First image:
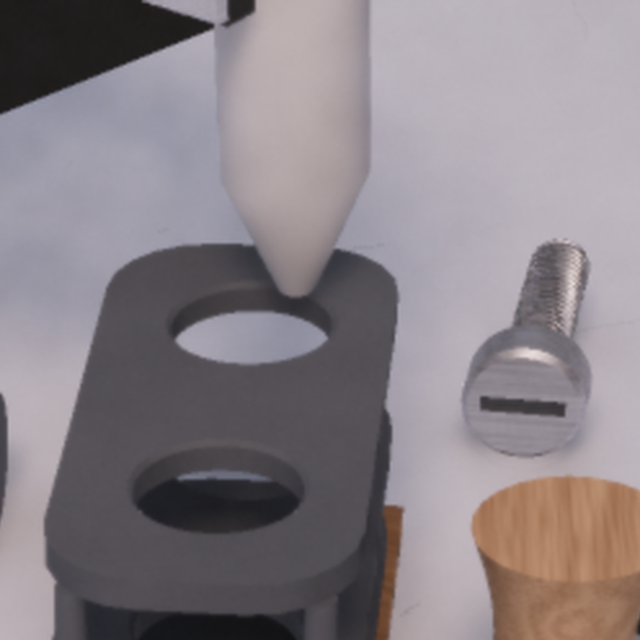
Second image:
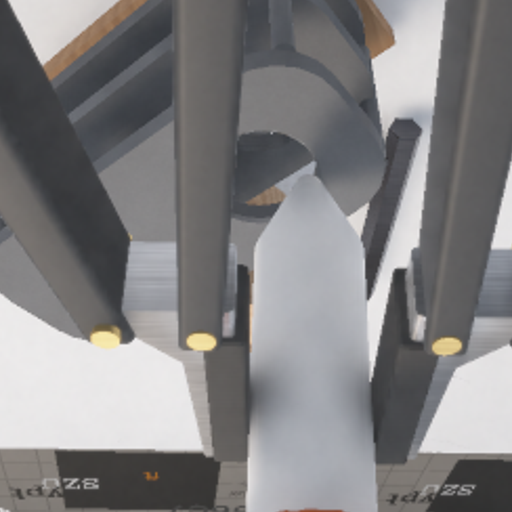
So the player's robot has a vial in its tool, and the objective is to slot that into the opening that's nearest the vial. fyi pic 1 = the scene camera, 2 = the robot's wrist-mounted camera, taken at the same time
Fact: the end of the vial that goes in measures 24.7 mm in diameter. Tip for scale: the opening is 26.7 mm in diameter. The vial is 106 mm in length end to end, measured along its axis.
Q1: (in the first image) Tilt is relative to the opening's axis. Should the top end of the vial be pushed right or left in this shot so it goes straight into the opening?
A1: Right.
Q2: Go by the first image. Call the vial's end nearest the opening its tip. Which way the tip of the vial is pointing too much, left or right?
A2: It points too much to the right.
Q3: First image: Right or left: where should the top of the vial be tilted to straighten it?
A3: right
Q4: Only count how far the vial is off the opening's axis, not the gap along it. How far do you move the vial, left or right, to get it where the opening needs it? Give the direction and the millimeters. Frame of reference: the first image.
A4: 7 mm left
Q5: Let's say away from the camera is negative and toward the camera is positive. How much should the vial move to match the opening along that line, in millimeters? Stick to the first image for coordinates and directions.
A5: +8 mm
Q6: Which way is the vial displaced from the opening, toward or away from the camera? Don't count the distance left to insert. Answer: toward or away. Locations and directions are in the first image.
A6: away
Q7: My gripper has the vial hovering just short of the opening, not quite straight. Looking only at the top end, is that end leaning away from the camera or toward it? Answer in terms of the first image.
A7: Toward the camera.
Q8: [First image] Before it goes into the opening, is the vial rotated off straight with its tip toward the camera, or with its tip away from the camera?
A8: It's rotated with its tip away from the camera.
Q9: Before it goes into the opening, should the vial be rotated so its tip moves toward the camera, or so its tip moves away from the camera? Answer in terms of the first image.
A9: It should be rotated so its tip moves toward the camera.
